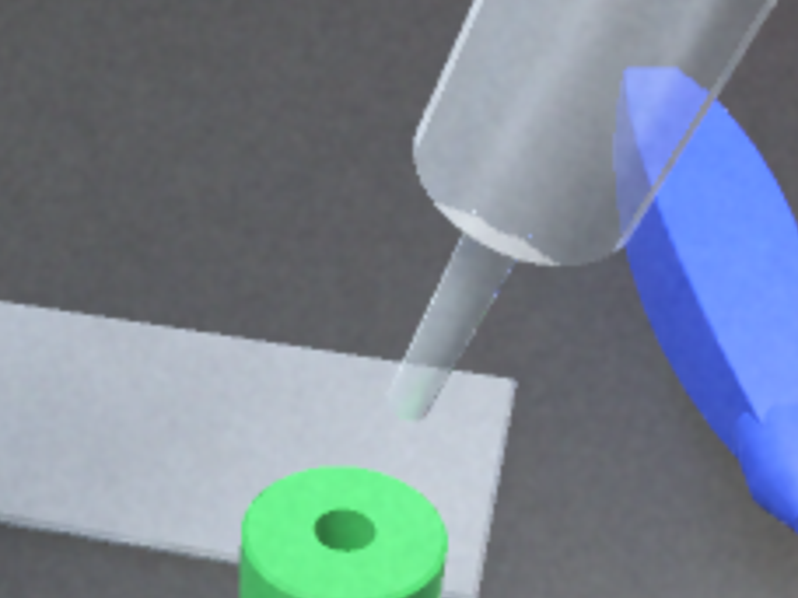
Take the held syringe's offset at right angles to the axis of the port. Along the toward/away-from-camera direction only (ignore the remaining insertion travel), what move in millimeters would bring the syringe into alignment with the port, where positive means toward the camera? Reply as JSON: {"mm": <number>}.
{"mm": 3.6}

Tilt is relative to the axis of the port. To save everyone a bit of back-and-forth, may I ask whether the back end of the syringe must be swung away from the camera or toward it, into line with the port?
Away

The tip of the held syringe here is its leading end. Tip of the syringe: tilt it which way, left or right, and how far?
14° to the right

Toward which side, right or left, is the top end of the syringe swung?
right

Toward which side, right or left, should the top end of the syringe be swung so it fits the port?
left

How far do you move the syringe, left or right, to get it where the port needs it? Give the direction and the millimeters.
3.4 mm left
